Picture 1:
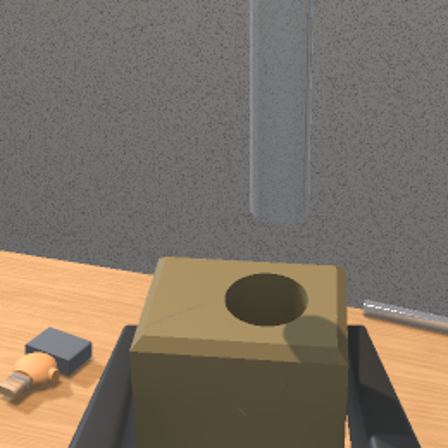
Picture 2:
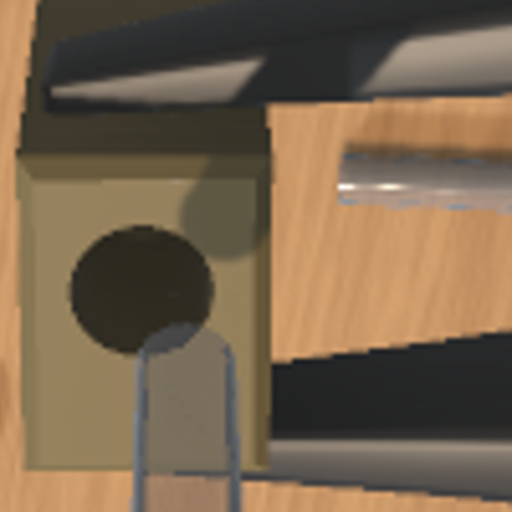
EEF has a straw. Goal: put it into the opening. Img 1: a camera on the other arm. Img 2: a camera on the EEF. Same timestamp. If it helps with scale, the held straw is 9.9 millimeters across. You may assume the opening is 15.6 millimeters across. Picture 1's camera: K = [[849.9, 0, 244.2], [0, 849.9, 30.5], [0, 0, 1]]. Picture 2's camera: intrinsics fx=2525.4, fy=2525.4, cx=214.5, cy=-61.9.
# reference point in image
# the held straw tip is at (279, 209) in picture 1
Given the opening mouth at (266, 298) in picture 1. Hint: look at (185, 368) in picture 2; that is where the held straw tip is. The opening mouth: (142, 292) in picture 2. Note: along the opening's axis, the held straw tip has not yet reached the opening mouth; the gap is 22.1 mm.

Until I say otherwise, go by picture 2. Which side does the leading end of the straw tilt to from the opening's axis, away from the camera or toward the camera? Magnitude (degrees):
0.2 deg toward

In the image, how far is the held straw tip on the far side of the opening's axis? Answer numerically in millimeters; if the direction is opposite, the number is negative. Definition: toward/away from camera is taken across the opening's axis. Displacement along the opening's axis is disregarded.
-2.4

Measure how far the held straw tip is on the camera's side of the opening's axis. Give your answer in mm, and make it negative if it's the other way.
2.4
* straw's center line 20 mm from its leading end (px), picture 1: (280, 102)
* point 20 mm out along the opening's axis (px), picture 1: (267, 205)
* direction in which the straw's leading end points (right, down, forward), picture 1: [0.00, 0.94, 0.34]
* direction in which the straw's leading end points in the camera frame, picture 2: [-0.02, -0.31, 0.95]
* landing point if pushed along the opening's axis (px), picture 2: (184, 271)
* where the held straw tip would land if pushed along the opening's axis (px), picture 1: (278, 315)
